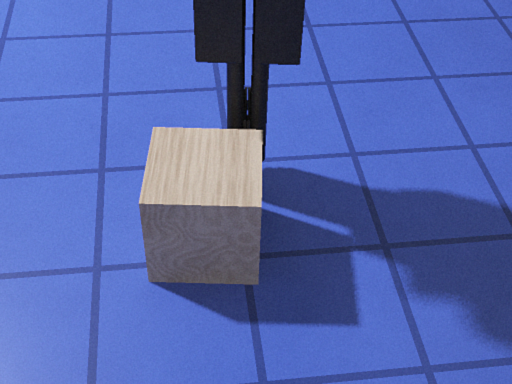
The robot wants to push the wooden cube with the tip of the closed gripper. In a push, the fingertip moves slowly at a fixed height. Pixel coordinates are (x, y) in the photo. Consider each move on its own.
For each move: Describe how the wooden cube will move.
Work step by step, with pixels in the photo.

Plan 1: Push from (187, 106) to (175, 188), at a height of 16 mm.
Center of mass: (205, 205)
Looking along the push, its line passes 13 mm right of the center of mass.
Pushing on the right turns it counterclockwise.
Answer: It slides, and turns counterclockwise by about 15° (seen from above).

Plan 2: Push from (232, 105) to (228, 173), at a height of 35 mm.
Center of mass: (205, 205)
Looking along the push, its line passes 9 mm left of the center of mass.
Pushing on the left turns it clockwise.
Answer: It slides, and turns clockwise by about 15° (seen from above).

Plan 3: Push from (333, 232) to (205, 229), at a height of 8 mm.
Center of mass: (205, 205)
The line of the push goes through the center of mass.
That leaves almost no lever to turn it.
Answer: It slides along with almost no turn.

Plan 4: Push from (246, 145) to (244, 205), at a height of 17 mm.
Center of mass: (205, 205)
Looking along the push, its line passes 15 mm left of the center of mass.
Pushing on the left turns it clockwise.
Answer: It slides, and turns clockwise by about 30° (seen from above).

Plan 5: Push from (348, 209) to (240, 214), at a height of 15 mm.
Center of mass: (205, 205)
The line of the push goes through the center of mass.
That leaves almost no lever to turn it.
Answer: It slides along with almost no turn.

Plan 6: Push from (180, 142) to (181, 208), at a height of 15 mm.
Center of mass: (205, 205)
Looking along the push, its line passes 10 mm right of the center of mass.
Pushing on the right turns it counterclockwise.
Answer: It slides, and turns counterclockwise by about 20° (seen from above).

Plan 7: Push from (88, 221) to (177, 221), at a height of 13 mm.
Center of mass: (205, 205)
The line of the push goes through the center of mass.
That leaves almost no lever to turn it.
Answer: It slides along with almost no turn.

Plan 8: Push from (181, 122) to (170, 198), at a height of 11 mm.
Center of mass: (205, 205)
Looking along the push, its line passes 15 mm right of the center of mass.
Pushing on the right turns it counterclockwise.
Answer: It slides, and turns counterclockwise by about 15° (seen from above).
